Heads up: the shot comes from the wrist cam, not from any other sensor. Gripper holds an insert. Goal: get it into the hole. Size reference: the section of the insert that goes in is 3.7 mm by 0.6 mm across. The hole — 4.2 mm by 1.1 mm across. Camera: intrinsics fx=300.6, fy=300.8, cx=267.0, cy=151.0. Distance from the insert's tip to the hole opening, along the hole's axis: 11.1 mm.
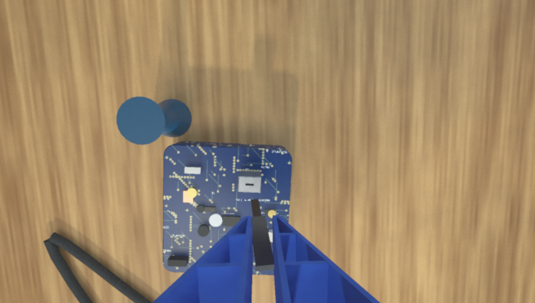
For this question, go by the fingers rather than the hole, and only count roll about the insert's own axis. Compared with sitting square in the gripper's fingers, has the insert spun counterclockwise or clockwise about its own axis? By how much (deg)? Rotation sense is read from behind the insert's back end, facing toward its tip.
Can't tell exactly from this view: probably between 5° clockwise and 27° counterclockwise. A closer look or another angle would help.

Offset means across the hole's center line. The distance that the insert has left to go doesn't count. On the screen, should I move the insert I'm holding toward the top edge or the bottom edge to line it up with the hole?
top

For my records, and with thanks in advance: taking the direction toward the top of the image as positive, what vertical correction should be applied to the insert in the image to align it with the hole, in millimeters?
+4 mm

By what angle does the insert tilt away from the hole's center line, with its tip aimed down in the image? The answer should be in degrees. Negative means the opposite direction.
-22

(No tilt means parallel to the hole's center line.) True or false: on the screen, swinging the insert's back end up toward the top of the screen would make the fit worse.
False

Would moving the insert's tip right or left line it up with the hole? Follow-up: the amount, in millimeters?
3 mm left

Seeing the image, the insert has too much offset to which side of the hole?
The right
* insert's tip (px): (254, 199)

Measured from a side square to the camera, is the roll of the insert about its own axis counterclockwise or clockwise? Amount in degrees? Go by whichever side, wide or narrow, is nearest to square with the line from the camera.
Unclear from this view: probably between 18° clockwise and 15° counterclockwise. A closer look or another angle would help.

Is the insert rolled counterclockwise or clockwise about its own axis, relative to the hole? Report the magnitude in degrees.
Hard to tell from this view: probably between 12° clockwise and 20° counterclockwise. A closer look or another angle would help.
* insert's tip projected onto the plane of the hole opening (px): (254, 193)
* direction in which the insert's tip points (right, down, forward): [-0.14, -0.49, 0.86]
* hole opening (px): (249, 184)

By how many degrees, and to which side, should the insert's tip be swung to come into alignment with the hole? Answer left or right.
6 degrees, right

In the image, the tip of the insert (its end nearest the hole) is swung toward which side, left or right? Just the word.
left
